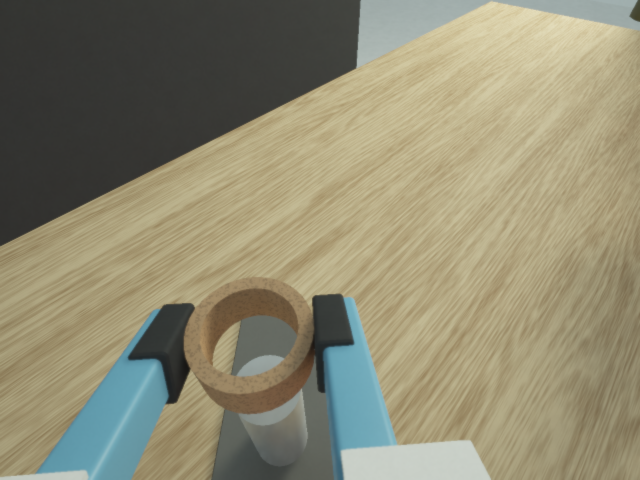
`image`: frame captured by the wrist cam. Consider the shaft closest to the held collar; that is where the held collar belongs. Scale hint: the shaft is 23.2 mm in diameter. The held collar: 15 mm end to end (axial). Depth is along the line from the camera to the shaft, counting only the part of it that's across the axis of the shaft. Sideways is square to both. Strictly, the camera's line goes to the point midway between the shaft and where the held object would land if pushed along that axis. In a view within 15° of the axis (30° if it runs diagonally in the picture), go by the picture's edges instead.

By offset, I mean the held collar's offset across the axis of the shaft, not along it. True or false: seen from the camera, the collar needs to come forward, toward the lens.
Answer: True
